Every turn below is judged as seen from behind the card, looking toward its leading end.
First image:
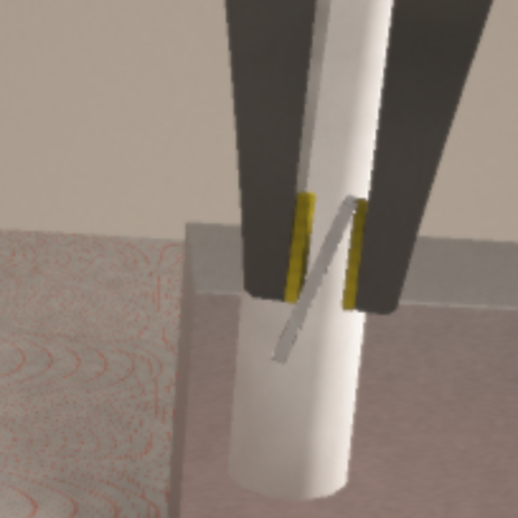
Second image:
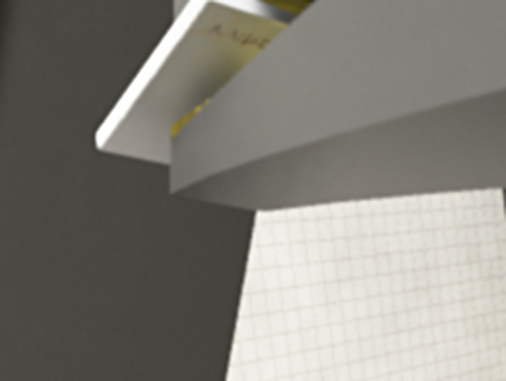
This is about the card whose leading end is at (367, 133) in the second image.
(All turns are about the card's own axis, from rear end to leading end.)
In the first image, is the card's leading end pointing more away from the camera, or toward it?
Toward

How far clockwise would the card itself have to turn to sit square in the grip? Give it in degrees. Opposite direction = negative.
+18
